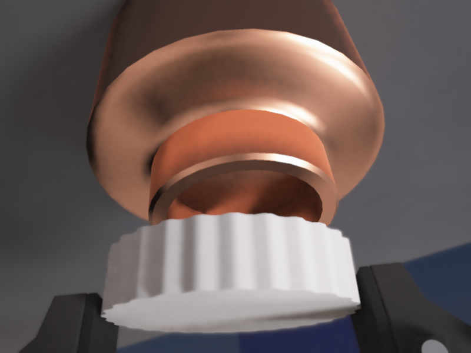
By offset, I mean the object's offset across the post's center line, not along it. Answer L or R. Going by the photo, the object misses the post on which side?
L
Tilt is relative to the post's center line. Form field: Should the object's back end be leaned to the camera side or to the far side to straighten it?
The back end should be leaned 10° to the camera side.
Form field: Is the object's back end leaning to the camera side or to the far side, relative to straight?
The back end leans 10° to the far side.
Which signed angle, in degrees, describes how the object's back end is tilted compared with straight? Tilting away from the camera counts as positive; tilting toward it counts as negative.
+10°
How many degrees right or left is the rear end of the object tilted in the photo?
3° left.
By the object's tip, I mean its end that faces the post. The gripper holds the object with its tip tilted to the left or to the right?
The tip is tilted to the right.
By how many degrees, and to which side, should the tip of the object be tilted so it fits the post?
3° to the left
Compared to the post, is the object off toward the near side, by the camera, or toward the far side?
Toward the near side, 4.0 mm.
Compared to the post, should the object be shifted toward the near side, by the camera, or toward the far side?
Toward the far side, 4.0 mm.
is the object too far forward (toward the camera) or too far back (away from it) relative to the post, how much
too far forward, 4.0 mm
